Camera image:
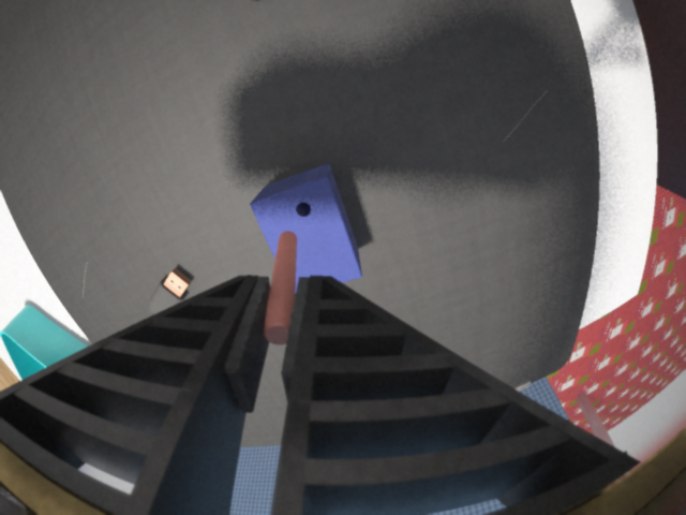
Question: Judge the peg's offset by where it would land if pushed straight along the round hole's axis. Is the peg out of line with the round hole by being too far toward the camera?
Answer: Yes
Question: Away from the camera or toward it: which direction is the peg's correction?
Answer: Away from the camera.
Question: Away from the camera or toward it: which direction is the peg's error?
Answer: Toward the camera.
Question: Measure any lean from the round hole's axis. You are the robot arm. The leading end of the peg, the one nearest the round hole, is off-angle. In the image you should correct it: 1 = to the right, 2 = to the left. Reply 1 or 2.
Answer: 1
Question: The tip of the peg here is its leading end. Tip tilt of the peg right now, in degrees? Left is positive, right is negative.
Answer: +5.4°
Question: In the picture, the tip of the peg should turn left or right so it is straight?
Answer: right
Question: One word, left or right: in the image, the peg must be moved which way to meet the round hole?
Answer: right
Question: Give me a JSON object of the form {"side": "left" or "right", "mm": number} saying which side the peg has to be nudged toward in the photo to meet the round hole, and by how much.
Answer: {"side": "right", "mm": 1.7}
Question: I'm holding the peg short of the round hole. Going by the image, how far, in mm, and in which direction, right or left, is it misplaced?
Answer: 1.7 mm, left
